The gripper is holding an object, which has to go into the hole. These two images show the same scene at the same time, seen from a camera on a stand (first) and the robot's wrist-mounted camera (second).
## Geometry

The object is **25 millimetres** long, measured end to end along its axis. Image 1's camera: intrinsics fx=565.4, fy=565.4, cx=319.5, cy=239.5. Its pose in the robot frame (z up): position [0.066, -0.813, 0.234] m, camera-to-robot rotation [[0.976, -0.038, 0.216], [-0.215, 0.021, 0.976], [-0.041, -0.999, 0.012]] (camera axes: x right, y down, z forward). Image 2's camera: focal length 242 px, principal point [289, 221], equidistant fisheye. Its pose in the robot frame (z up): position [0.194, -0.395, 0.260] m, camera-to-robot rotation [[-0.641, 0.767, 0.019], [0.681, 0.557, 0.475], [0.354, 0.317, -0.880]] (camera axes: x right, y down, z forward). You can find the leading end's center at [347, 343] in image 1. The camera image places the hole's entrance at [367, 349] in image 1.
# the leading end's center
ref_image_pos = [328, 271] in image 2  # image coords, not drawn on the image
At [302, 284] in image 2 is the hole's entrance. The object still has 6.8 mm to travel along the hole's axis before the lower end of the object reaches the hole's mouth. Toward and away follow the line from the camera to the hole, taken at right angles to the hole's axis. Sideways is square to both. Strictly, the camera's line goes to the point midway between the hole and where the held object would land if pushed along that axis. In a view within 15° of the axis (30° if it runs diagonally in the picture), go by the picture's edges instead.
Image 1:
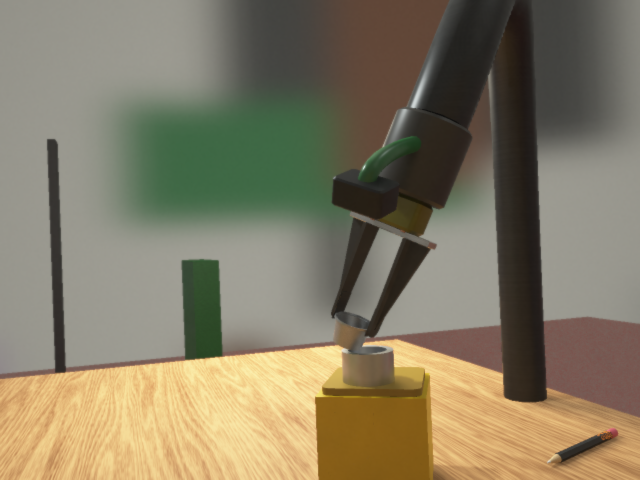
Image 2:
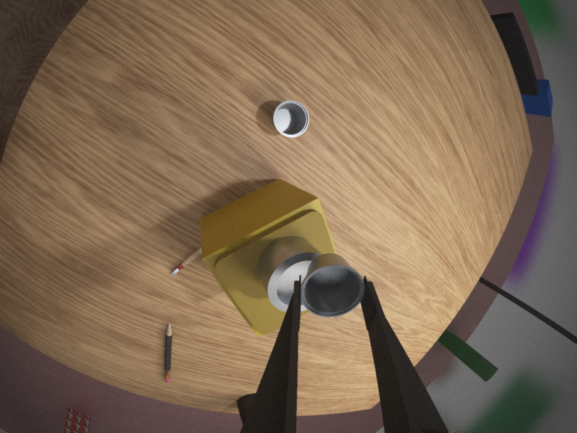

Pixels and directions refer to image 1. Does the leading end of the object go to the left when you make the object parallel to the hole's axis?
no
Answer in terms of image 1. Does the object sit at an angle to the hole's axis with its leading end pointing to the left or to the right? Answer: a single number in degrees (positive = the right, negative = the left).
-19
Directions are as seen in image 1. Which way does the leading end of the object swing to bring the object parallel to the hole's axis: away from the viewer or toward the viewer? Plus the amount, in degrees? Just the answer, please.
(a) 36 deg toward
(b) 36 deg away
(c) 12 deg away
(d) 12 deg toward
d
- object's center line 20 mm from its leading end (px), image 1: [353, 324]
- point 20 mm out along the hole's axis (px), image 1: [366, 329]
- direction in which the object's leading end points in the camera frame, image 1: [-0.28, 0.94, 0.21]
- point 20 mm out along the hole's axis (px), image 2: [314, 301]
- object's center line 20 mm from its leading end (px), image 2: [331, 288]
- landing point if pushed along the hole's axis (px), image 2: [323, 267]
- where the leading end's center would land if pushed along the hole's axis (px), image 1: [347, 350]
